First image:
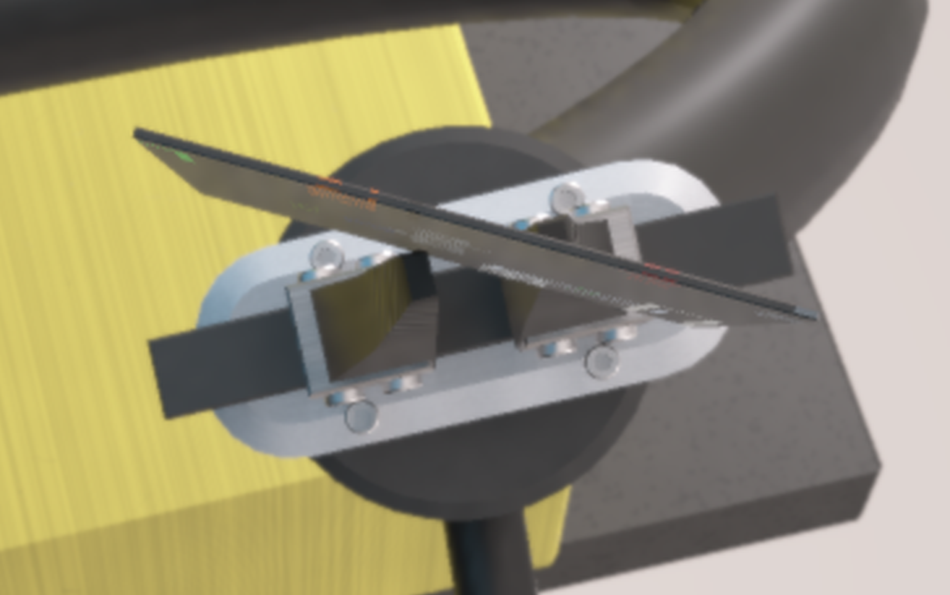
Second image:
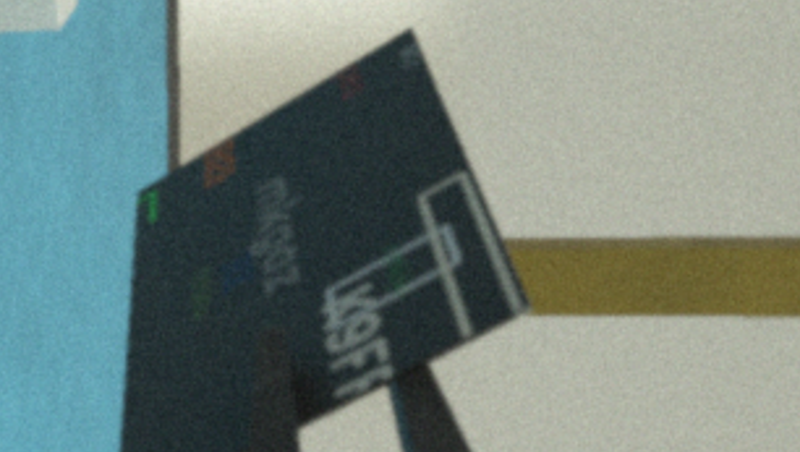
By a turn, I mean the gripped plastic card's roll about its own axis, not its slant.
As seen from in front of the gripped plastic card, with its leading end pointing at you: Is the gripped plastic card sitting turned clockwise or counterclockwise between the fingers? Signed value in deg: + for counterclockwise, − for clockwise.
-29
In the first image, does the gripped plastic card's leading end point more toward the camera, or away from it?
Toward
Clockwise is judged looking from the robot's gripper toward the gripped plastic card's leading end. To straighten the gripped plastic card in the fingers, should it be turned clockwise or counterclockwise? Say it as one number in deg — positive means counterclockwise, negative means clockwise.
-29
